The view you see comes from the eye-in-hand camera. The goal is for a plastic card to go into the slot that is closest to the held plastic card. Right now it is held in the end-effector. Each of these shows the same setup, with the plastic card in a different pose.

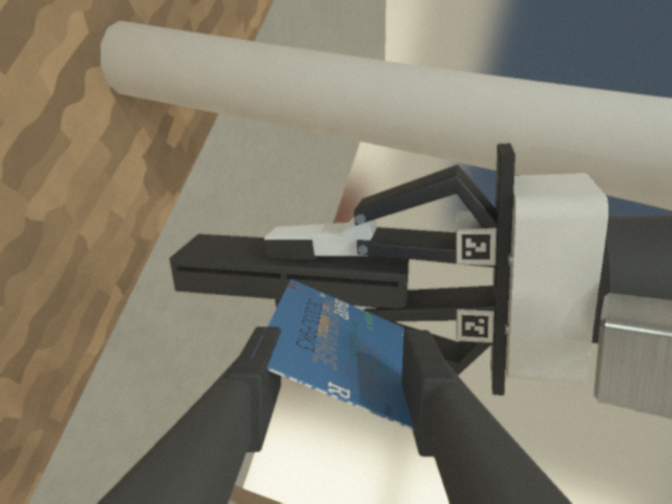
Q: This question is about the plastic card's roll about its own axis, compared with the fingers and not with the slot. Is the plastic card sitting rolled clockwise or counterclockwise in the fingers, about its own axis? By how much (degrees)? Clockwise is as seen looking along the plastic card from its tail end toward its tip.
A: clockwise, 22.8°
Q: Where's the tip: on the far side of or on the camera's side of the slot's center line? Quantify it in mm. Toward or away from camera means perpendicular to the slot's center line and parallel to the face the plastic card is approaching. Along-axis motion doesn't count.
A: camera's side, 2.2 mm
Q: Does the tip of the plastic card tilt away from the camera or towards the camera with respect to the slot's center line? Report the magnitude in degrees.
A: away, 16.2°
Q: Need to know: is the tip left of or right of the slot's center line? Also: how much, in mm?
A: right, 6.1 mm
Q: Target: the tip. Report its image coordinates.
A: [347, 304]
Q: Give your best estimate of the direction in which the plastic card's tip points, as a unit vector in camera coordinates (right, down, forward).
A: [0.02, -0.17, 0.98]

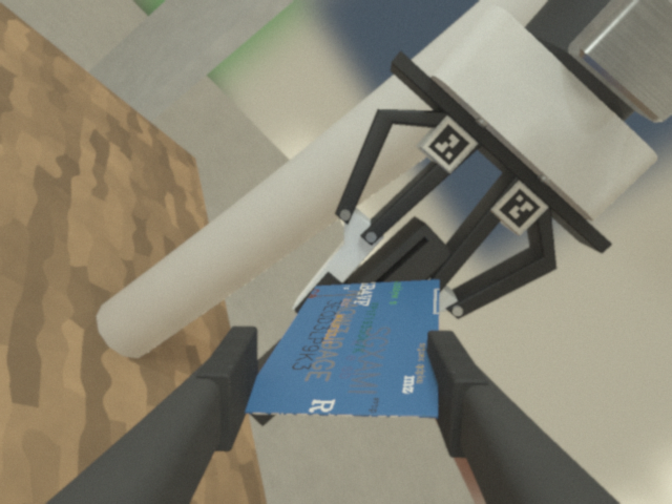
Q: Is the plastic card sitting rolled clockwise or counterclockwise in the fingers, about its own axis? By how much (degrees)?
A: counterclockwise, 9.3°
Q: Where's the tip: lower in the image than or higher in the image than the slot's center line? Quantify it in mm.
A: higher, 0.7 mm
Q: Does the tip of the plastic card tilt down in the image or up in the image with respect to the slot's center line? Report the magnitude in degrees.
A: up, 9.3°
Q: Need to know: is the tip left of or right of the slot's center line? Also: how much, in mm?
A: left, 2.6 mm
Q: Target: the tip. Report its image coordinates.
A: [375, 283]
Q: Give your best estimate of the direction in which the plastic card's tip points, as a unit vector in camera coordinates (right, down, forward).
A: [0.22, -0.33, 0.92]

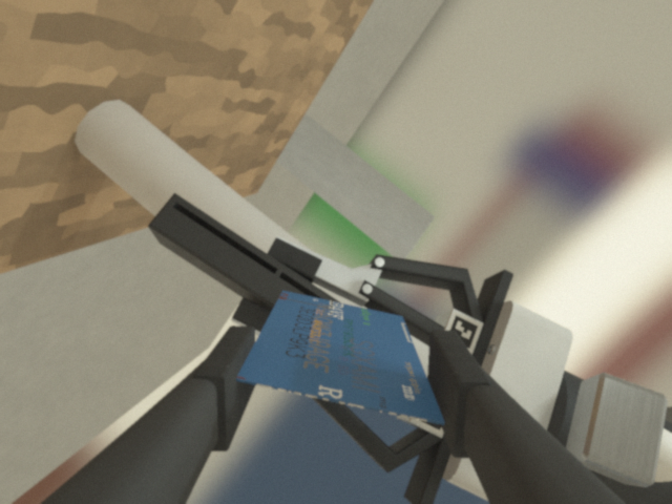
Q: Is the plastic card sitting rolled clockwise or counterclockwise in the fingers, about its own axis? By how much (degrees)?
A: clockwise, 11.4°
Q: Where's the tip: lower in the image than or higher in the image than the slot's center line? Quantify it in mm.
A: lower, 0.3 mm
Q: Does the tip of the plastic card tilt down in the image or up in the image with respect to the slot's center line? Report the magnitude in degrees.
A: up, 23.0°
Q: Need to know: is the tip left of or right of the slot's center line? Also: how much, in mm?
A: right, 2.5 mm
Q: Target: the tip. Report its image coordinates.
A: [342, 304]
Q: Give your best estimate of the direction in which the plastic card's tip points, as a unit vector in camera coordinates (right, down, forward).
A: [0.02, -0.17, 0.98]

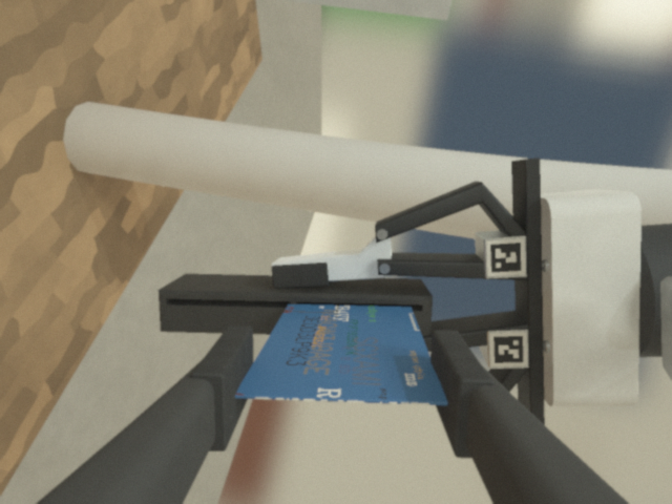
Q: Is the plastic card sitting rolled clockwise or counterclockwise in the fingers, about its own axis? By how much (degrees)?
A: counterclockwise, 0.5°
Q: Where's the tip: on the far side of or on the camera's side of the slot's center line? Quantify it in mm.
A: camera's side, 0.4 mm
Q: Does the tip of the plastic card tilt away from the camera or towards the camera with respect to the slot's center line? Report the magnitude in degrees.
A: away, 0.7°
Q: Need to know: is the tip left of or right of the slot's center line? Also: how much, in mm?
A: left, 4.4 mm
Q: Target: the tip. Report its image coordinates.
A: [349, 306]
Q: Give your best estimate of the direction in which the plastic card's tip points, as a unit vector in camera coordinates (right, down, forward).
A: [0.06, -0.16, 0.99]

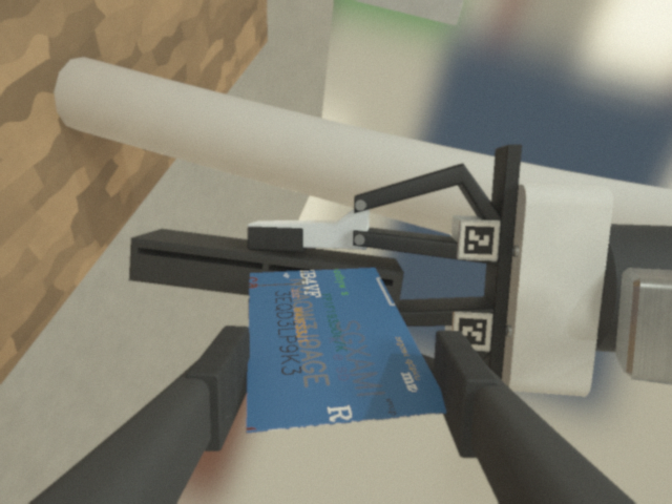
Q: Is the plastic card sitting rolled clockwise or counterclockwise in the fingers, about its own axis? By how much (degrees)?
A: clockwise, 1.4°
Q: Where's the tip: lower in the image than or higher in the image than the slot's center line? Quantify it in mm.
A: higher, 3.2 mm
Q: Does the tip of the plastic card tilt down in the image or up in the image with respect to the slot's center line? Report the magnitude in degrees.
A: up, 14.7°
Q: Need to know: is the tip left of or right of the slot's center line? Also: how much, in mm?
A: left, 7.0 mm
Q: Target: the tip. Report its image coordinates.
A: [313, 271]
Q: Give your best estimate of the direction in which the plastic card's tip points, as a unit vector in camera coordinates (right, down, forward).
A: [-0.16, -0.41, 0.90]
